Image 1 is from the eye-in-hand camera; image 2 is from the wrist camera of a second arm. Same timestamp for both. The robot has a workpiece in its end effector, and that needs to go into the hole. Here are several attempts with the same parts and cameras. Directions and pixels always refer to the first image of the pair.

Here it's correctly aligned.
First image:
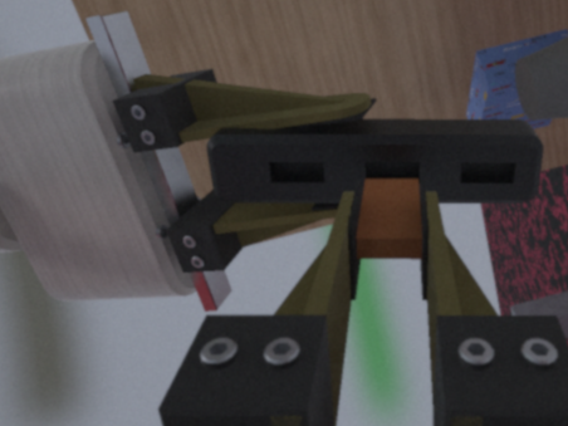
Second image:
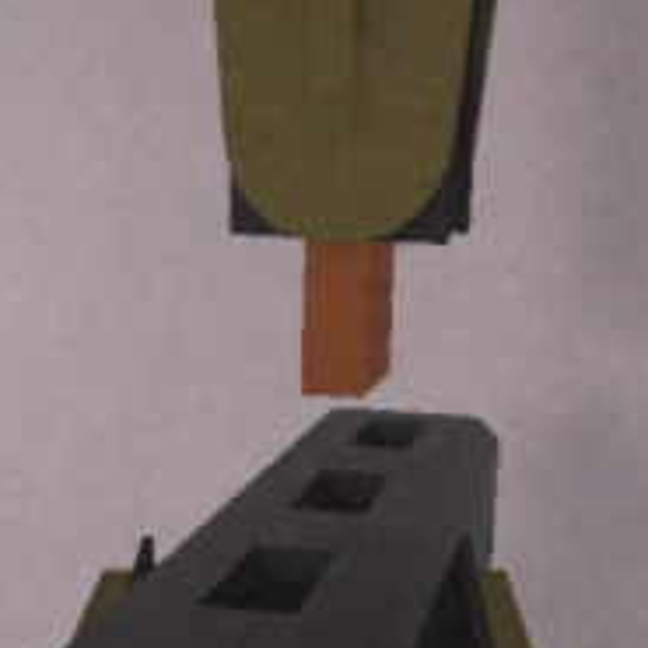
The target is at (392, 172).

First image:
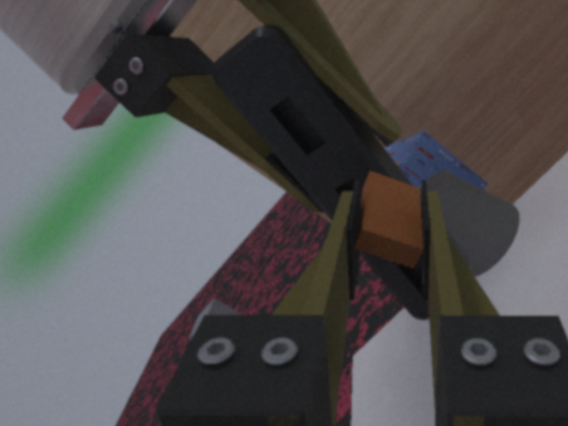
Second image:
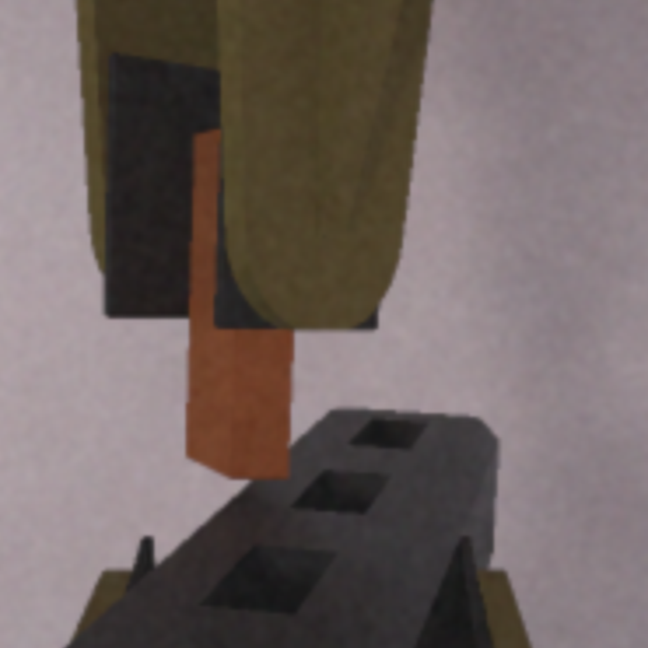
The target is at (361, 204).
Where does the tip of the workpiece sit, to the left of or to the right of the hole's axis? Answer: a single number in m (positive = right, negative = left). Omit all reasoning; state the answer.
0.0071
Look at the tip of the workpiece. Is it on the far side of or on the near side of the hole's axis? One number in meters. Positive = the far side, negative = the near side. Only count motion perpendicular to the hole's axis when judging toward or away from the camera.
-0.0078
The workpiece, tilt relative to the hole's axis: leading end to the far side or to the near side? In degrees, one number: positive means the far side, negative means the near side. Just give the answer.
-3.1
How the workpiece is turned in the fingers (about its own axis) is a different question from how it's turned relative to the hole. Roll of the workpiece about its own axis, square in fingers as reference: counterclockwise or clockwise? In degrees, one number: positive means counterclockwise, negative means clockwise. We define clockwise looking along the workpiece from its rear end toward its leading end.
-21.7

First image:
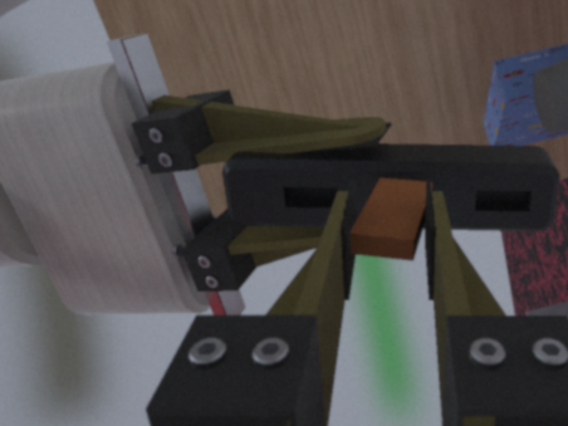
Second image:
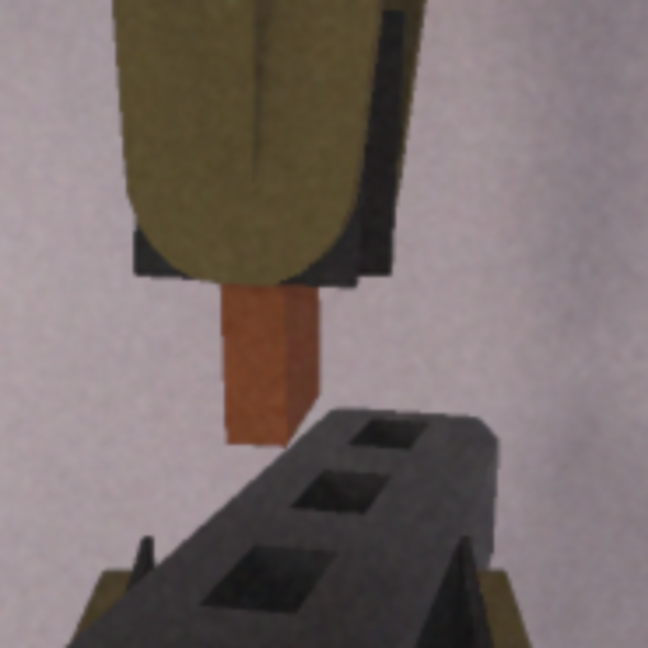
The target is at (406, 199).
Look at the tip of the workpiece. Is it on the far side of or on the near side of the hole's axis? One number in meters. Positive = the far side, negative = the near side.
-0.0066
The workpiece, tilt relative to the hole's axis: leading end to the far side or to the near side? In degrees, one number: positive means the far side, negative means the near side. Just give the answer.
0.2
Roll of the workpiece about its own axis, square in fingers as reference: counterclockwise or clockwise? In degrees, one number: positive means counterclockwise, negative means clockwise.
-0.1

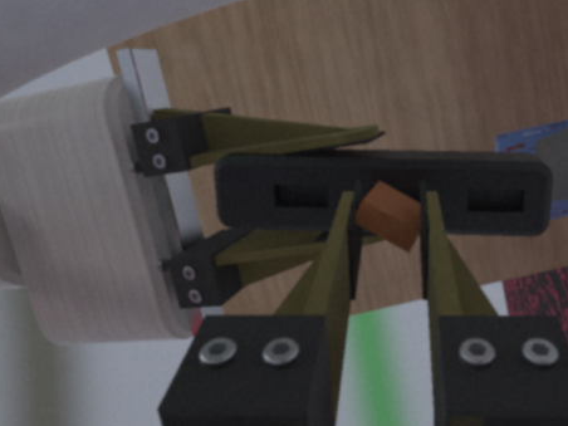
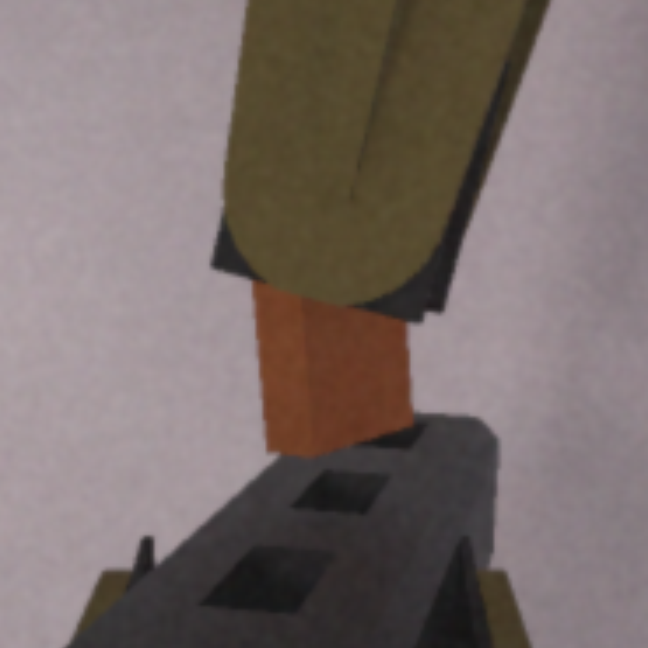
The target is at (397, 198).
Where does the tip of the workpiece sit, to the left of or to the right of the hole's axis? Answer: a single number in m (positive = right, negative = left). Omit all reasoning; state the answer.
0.0003
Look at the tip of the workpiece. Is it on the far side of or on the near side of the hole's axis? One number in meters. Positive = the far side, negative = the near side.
-0.0004
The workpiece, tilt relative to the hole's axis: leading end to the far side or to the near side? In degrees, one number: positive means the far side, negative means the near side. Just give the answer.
5.6
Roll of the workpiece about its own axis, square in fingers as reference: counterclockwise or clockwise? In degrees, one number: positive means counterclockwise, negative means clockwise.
-29.1

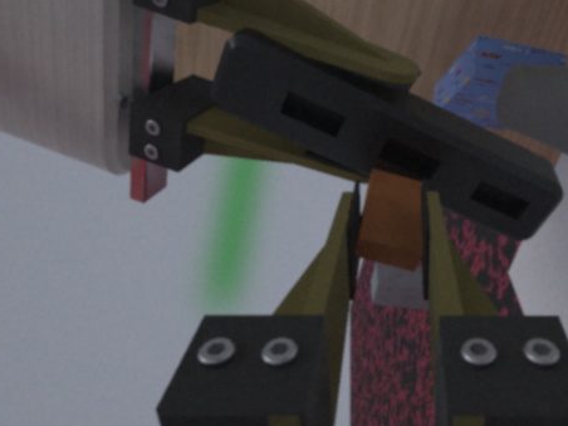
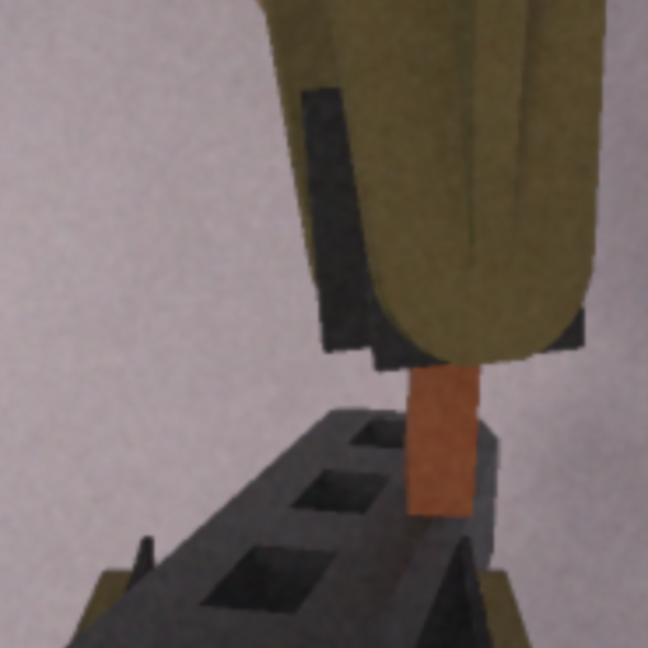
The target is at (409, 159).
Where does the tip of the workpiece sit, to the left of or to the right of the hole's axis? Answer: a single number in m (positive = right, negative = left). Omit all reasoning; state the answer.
-0.0031
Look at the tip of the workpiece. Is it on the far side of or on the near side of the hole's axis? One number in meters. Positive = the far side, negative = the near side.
0.0080
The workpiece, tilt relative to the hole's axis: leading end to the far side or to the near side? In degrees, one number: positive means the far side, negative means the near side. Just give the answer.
0.0
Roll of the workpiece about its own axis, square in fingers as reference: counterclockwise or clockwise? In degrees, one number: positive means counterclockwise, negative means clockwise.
-16.2
